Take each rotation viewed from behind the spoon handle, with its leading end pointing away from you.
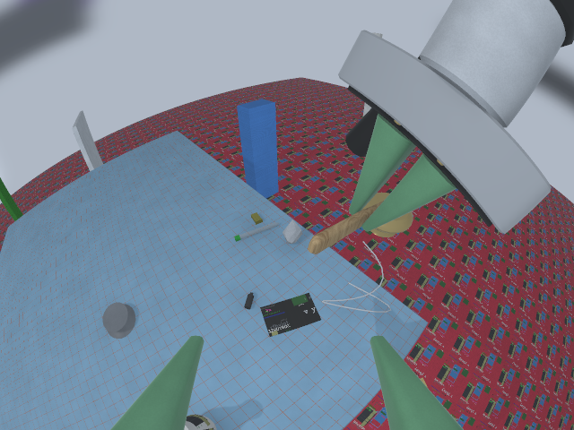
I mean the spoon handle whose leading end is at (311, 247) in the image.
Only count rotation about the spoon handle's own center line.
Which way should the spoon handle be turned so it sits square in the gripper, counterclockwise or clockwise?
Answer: counterclockwise
